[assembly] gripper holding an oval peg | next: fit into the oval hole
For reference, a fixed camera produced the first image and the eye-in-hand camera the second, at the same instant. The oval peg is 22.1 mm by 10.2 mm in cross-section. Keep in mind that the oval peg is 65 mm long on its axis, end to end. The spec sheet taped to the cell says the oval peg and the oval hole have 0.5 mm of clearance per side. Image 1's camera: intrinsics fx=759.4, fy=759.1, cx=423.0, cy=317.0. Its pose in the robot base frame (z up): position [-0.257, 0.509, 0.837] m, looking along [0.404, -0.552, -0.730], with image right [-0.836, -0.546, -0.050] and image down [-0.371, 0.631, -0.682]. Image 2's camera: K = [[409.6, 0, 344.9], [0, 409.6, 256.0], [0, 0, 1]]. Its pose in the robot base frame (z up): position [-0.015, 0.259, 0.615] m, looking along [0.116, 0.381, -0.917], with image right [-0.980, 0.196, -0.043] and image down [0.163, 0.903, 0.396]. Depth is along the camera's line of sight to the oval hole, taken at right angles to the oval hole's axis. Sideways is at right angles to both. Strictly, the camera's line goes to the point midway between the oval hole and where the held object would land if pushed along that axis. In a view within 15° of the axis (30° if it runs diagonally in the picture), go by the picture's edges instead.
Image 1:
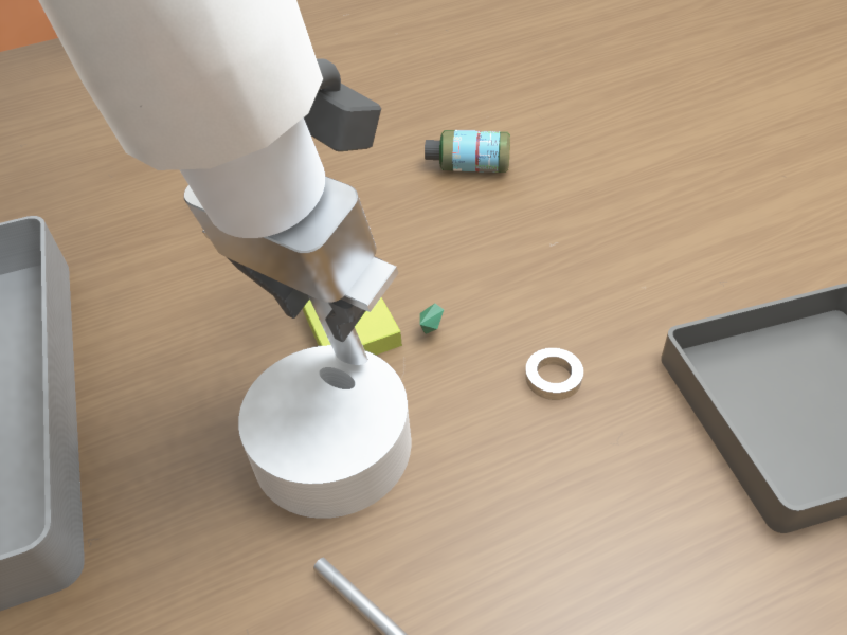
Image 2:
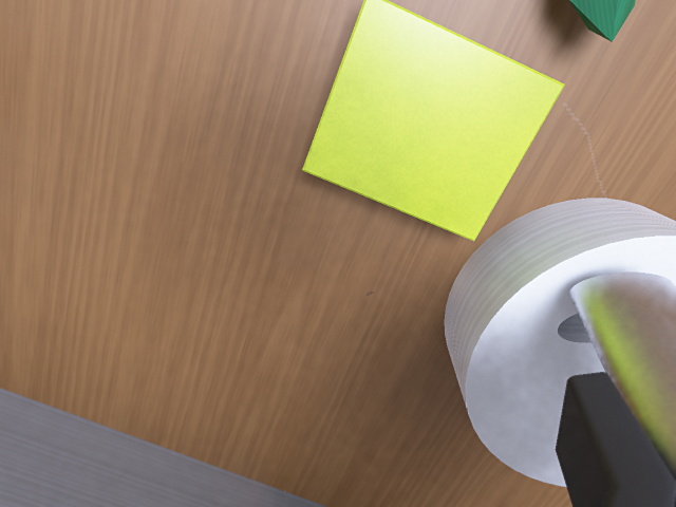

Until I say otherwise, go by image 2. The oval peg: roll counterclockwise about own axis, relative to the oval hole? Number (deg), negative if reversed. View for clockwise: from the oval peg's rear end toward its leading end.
0.0
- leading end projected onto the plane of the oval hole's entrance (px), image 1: [352, 362]
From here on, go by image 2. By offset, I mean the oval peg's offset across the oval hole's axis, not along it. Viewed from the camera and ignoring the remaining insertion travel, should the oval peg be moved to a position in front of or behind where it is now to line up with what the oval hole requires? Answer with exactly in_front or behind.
behind
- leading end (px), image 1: [351, 356]
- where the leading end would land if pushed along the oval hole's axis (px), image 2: [608, 280]
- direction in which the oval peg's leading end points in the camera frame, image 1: [0.23, 0.70, 0.67]
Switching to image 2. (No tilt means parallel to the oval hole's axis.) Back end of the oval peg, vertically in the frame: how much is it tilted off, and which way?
10.3°, down
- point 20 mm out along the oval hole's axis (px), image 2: [651, 374]
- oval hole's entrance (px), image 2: [602, 324]
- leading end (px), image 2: [620, 290]
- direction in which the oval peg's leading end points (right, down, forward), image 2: [0.21, -0.47, 0.86]
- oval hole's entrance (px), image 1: [337, 378]
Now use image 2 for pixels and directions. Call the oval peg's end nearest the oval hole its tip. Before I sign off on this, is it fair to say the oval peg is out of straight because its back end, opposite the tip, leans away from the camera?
No
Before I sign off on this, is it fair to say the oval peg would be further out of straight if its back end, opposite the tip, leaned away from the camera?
No
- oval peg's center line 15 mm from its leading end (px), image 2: [646, 329]
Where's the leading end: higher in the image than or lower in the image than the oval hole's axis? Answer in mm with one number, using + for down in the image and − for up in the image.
-8.8
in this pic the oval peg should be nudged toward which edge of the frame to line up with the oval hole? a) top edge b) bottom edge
b
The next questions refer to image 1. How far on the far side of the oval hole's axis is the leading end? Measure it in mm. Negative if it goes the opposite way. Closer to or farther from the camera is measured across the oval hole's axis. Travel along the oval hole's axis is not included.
8.6
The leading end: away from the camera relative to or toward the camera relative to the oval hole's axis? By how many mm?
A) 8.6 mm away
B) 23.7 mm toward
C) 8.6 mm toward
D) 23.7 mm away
A
